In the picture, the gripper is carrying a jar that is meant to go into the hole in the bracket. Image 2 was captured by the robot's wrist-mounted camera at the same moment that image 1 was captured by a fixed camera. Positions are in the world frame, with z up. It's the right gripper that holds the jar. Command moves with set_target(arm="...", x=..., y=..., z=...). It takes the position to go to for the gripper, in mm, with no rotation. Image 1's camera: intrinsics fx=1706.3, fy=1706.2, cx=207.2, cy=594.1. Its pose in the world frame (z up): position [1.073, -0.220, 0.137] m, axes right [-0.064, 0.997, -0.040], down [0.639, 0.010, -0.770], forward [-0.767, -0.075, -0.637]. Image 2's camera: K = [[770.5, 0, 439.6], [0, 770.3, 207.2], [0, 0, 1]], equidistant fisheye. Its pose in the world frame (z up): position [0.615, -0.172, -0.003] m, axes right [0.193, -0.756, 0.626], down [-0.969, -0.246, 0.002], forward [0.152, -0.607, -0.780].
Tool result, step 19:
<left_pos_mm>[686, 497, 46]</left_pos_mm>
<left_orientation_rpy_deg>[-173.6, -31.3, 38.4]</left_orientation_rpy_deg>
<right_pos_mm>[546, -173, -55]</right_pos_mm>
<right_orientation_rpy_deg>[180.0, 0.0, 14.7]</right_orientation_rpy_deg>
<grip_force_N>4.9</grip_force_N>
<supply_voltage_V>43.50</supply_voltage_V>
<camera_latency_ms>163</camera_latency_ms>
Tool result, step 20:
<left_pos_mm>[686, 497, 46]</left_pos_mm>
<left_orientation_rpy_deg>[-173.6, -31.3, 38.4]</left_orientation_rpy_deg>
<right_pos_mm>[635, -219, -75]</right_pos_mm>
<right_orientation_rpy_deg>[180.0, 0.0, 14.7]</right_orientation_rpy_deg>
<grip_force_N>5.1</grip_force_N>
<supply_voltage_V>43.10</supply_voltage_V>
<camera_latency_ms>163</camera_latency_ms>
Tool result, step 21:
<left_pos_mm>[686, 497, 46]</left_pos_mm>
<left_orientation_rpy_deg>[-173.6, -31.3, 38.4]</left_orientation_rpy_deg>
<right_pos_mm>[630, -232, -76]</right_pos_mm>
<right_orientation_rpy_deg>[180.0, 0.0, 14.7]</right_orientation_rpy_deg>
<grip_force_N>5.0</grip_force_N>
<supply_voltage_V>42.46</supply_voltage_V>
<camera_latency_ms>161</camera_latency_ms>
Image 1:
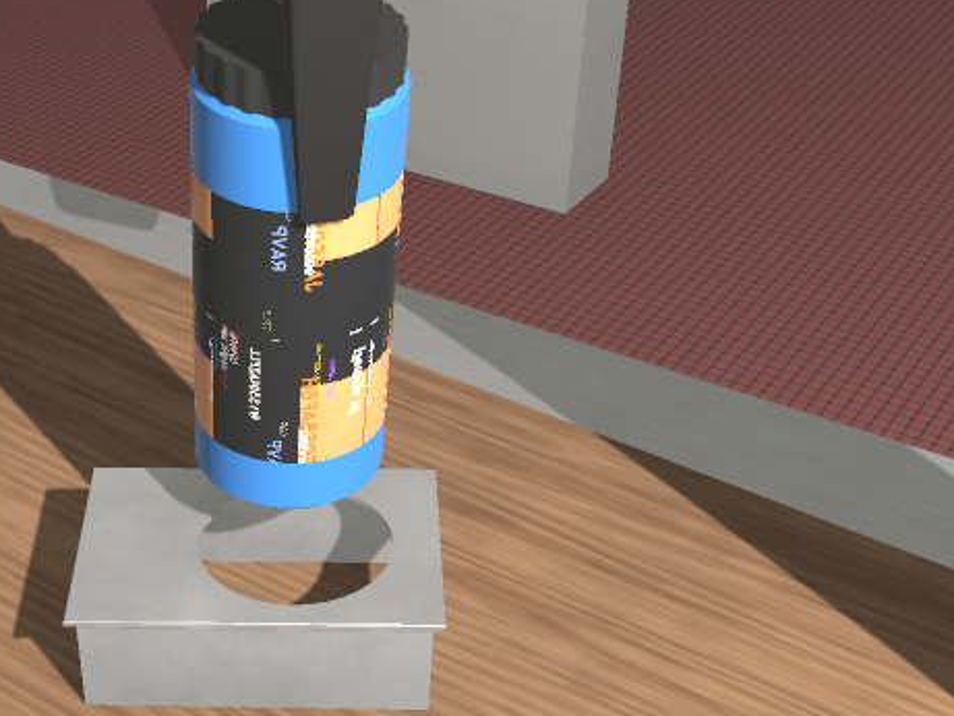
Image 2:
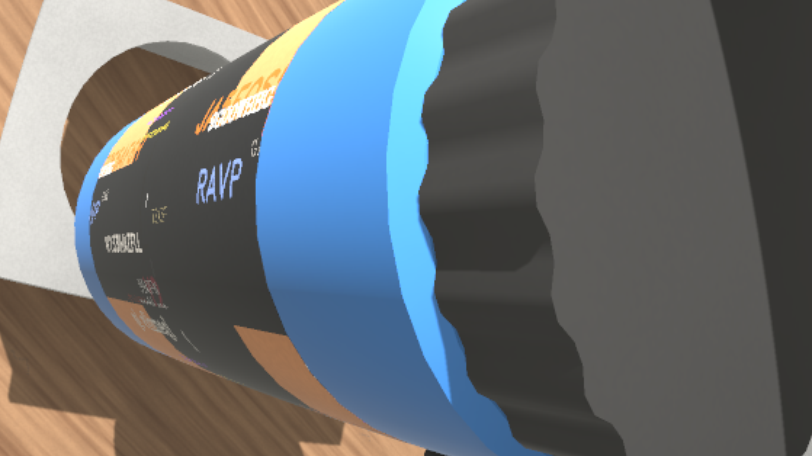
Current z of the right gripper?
-76
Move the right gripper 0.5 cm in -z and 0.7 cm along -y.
set_target(arm="right", x=630, y=-239, z=-81)
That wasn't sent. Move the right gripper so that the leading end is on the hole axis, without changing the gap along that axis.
set_target(arm="right", x=649, y=-230, z=-76)
